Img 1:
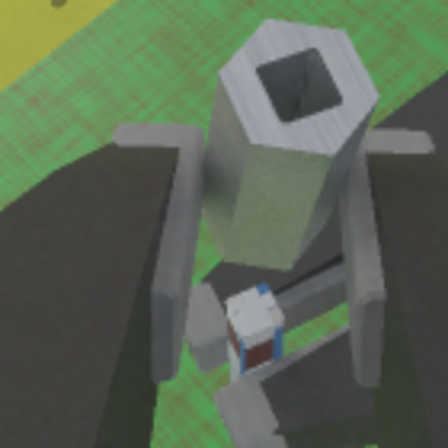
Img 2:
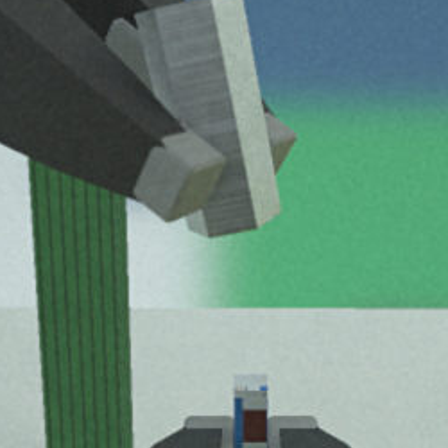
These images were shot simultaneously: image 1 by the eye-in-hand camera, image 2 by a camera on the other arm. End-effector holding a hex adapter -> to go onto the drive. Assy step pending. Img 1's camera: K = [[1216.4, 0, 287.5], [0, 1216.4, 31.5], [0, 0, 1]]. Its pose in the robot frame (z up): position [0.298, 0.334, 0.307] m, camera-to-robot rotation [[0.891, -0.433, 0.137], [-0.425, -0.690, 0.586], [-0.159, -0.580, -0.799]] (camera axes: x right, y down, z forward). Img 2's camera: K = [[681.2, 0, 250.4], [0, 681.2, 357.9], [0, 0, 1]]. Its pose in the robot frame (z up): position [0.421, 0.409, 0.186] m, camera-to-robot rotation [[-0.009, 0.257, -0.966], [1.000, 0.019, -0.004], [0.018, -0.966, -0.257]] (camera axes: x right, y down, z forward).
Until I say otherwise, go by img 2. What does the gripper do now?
Tilt the hex adapter's tail end 11° to the right, pivoting on its leading end. Shift the hex adapter 2.7 mm to the right. Then push it straight on.
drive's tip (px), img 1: [254, 309]
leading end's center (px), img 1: [262, 212]
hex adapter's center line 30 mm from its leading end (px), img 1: [295, 99]
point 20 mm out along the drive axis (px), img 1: [253, 237]
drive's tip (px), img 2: [250, 382]
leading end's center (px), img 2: [234, 222]
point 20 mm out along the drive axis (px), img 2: [250, 279]
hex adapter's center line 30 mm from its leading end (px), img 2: [192, 25]
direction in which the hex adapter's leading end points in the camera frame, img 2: [0.20, 0.87, 0.45]
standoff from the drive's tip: 30.0 mm
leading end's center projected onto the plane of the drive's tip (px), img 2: [236, 382]
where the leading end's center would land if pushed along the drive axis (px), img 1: [263, 325]

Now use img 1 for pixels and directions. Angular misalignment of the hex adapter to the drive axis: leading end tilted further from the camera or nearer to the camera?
further

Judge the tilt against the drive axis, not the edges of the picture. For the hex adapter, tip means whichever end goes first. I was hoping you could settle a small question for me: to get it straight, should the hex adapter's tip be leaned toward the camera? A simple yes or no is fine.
Yes
